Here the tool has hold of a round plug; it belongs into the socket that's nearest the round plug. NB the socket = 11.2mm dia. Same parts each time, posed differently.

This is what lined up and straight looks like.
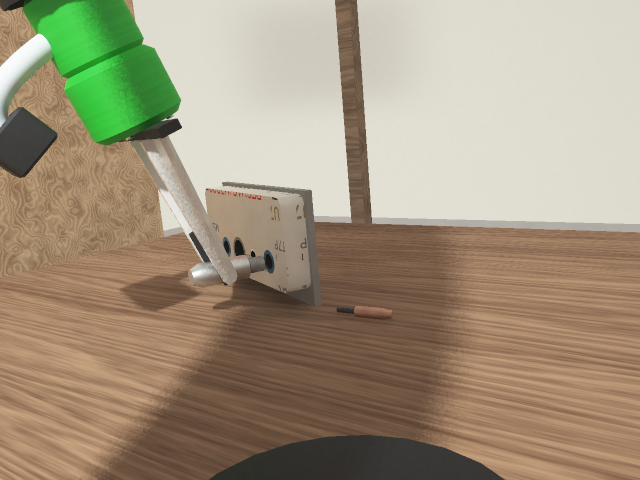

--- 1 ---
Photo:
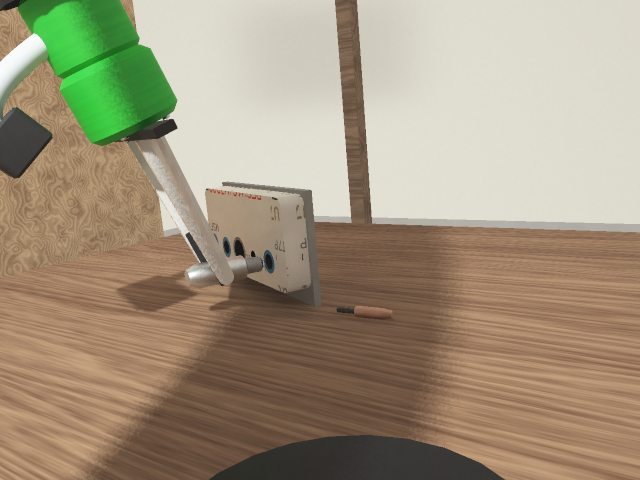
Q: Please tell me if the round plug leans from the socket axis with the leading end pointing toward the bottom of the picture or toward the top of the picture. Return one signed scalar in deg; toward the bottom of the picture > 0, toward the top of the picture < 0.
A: 0
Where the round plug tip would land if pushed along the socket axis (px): x=269, y=261

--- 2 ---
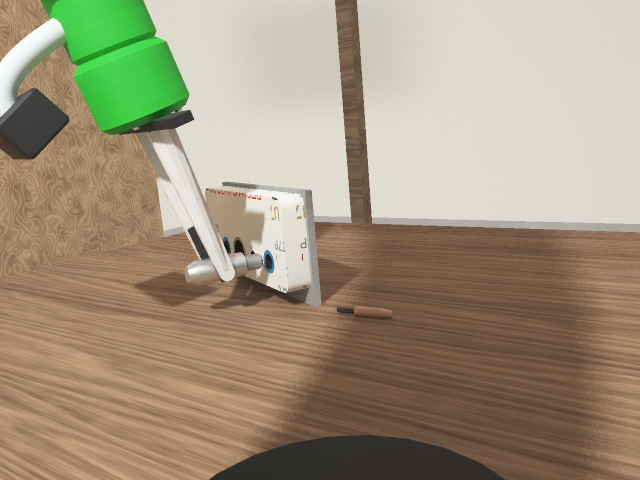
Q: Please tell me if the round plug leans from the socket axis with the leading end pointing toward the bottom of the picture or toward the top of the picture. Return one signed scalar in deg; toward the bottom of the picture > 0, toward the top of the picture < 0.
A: 0
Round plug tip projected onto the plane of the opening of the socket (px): x=268, y=258
